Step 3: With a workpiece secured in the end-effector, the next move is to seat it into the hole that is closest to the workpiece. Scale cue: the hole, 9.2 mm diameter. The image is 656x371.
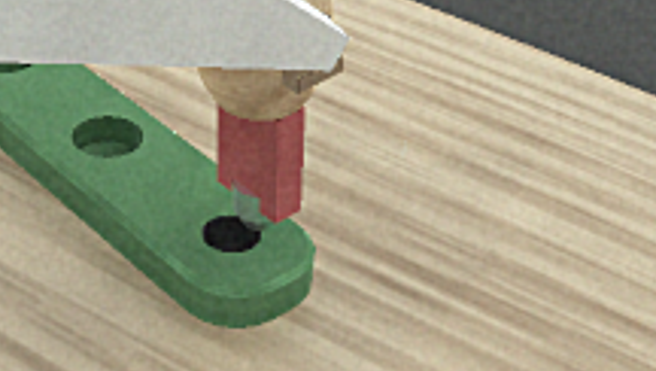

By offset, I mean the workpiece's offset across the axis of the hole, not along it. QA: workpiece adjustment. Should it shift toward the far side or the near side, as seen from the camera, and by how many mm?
Near side, 2.7 mm
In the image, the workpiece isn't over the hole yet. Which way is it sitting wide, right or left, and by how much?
Right, 4.2 mm
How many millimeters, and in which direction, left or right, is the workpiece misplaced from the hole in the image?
4.2 mm, right
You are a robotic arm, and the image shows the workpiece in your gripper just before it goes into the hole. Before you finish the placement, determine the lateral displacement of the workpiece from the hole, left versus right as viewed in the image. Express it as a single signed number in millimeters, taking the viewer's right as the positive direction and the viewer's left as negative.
+4.2 mm
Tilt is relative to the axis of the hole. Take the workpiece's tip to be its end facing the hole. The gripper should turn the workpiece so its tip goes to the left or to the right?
So the tip goes to the left.
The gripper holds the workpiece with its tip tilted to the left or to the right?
The tip is tilted to the right.
